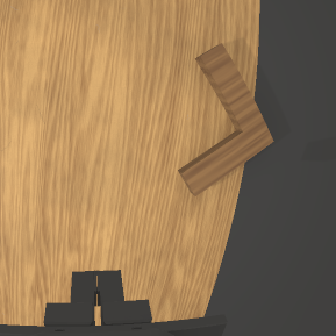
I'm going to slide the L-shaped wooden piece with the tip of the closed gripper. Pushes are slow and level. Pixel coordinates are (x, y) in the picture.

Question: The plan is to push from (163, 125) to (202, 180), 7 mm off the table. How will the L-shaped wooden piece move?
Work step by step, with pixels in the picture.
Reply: In the picture, it goes mostly down.
The center of mass is at (229, 125).
The push's line passes left of the center of mass.
Pushing down, left of the center of mass, turns it counterclockwise.
Answer: It slides, and turns counterclockwise by about 25° (seen from above).
